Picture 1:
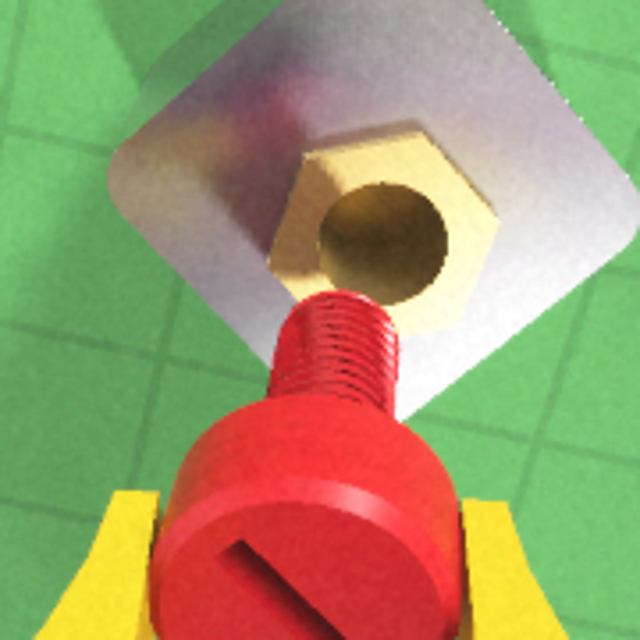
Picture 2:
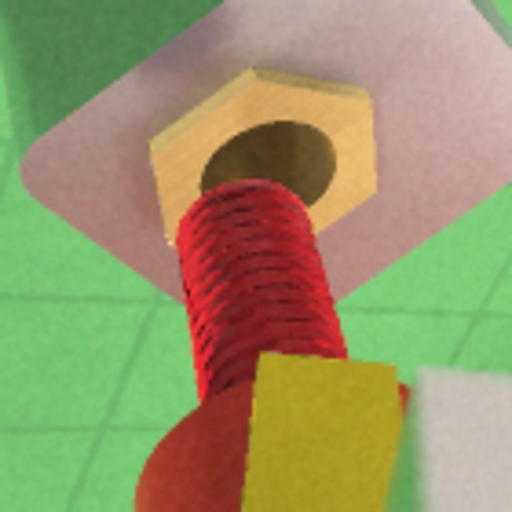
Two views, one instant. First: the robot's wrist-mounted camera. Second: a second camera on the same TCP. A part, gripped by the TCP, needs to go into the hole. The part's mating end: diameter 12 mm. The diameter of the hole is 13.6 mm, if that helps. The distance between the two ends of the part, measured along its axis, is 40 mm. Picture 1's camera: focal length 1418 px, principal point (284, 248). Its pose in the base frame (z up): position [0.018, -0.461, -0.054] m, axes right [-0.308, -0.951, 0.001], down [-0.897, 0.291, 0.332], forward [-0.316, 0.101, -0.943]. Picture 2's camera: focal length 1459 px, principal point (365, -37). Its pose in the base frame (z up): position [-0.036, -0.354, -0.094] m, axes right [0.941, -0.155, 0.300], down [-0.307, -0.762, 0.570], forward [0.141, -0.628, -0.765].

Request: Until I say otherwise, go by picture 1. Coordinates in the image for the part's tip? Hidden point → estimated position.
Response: (339, 341)
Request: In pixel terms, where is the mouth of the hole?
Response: (382, 245)
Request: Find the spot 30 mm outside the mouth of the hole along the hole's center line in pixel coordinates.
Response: (406, 364)
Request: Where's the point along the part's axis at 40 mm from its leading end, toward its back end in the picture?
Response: (300, 617)
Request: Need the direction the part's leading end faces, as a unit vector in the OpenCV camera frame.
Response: [0.10, -0.44, 0.89]
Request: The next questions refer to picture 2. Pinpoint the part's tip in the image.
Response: (243, 230)
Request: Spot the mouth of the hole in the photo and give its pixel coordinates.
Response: (269, 175)
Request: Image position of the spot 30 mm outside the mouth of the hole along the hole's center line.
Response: (363, 430)
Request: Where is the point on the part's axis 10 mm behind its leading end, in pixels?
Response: (260, 310)
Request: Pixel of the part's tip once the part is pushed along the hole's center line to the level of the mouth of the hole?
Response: (214, 143)
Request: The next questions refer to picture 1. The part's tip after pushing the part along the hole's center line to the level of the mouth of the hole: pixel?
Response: (335, 297)
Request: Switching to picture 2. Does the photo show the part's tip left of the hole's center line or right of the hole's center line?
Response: left
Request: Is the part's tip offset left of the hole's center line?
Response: yes
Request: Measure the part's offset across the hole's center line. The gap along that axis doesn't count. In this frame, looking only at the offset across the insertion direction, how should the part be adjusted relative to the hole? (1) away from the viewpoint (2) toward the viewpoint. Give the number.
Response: 1
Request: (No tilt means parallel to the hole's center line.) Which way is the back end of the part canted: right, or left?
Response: It's canted left.
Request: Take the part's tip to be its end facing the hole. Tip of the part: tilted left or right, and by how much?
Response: Right by 4°
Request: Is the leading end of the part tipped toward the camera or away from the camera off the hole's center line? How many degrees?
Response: away, 8 degrees
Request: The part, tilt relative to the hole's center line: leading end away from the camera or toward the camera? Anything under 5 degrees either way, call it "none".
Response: away
